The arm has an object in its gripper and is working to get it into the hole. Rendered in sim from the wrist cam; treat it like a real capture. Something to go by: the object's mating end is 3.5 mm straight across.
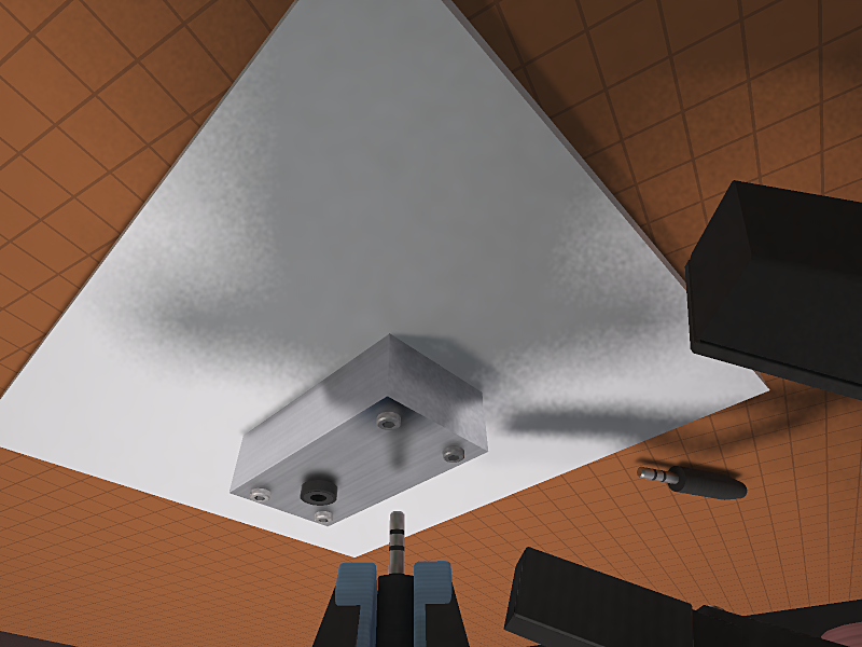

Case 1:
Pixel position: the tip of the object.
(397, 512)

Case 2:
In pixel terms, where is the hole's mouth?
(318, 497)

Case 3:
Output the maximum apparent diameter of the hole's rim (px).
16 px

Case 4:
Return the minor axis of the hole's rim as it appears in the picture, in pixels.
7 px

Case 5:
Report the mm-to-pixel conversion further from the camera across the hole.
1.8

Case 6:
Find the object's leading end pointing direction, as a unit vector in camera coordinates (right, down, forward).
[-0.01, -0.84, 0.54]

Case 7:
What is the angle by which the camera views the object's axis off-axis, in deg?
77°

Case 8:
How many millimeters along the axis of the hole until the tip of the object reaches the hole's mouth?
4 mm

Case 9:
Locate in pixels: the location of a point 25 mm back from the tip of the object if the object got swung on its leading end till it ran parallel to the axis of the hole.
(394, 630)

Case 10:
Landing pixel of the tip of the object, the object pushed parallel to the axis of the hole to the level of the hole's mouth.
(397, 497)

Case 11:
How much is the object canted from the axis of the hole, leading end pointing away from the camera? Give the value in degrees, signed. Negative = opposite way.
-10

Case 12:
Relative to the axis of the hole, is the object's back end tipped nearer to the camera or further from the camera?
Further

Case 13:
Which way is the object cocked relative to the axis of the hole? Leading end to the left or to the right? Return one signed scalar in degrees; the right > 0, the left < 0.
-1
